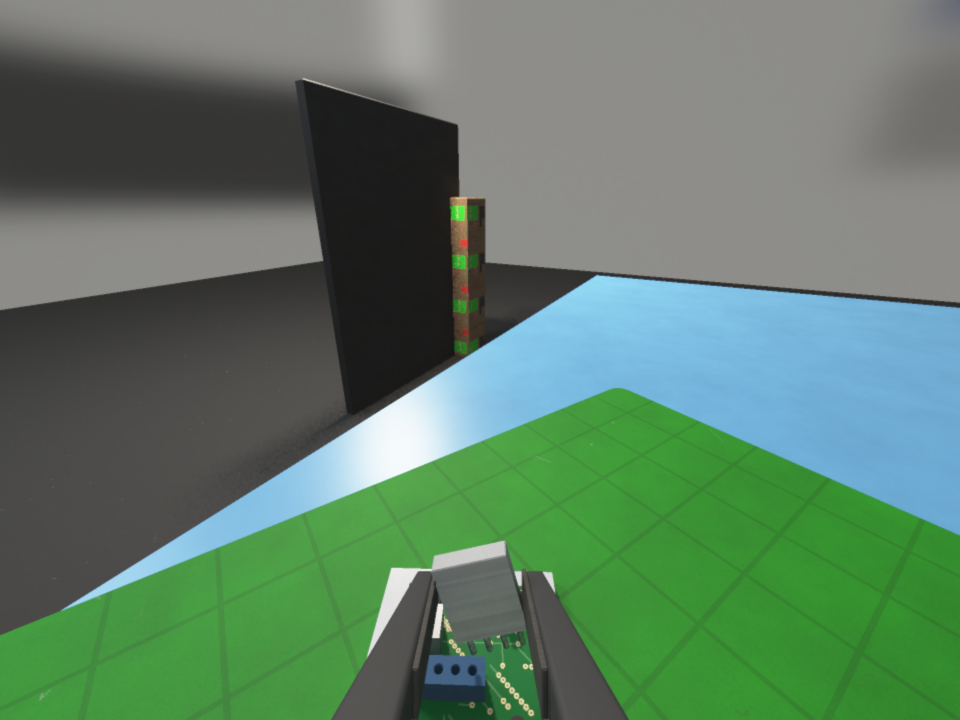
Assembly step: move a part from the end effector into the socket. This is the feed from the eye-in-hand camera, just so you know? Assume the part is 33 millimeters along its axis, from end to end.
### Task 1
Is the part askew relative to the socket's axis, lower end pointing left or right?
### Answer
right
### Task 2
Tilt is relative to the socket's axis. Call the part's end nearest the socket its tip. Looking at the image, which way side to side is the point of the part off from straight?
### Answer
Right
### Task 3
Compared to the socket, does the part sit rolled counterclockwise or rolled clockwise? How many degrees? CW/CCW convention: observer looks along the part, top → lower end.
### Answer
counterclockwise, 2°
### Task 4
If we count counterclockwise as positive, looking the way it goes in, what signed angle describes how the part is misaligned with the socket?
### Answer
2°
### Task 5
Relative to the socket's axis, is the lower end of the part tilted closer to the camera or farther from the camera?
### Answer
closer
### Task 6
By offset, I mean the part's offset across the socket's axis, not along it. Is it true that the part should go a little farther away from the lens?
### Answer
No
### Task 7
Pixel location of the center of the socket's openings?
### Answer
(447, 669)
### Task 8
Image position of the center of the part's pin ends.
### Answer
(498, 647)
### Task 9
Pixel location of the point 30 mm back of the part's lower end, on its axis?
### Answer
(471, 564)
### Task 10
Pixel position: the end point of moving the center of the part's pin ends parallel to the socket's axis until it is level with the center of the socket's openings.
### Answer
(498, 659)
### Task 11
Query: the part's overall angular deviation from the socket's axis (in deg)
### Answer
18°
